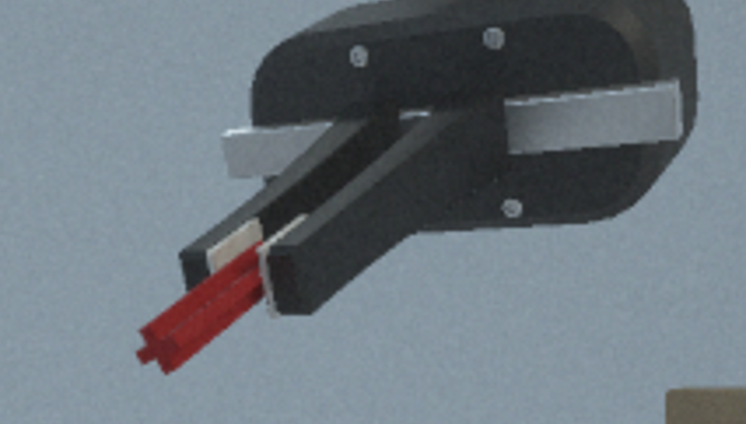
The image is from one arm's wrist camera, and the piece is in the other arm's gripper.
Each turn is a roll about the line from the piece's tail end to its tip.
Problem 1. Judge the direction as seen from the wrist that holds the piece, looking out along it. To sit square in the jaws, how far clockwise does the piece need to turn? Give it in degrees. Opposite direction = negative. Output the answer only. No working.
-21
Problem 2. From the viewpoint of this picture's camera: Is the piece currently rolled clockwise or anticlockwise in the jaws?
Anticlockwise
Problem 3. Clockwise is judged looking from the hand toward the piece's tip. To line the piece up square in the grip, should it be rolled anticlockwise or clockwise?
Anticlockwise
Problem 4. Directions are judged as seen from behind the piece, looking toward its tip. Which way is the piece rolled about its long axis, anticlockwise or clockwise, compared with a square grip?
Clockwise
